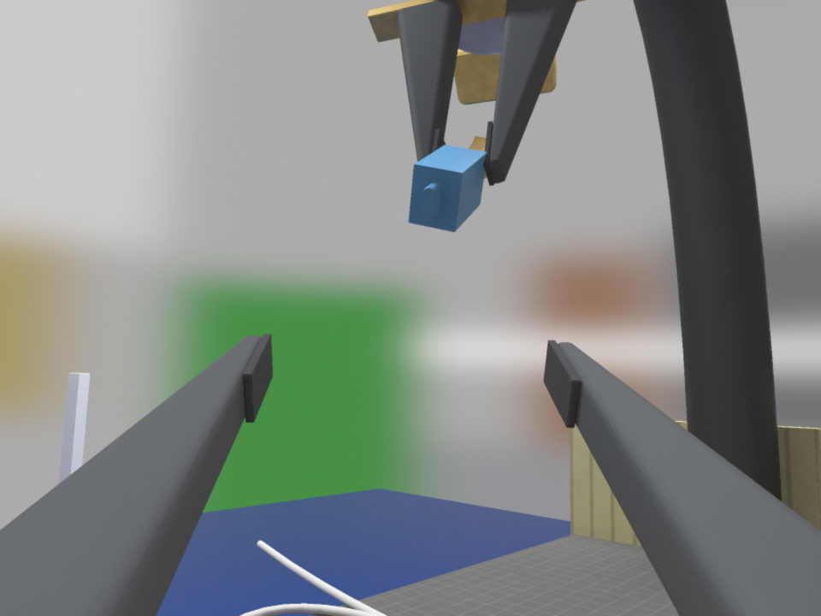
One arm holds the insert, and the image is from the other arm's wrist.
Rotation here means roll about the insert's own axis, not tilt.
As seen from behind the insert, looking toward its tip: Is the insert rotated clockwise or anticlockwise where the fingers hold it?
anticlockwise

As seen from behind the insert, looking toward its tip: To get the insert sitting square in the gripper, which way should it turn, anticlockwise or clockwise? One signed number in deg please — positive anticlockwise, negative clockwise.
-16
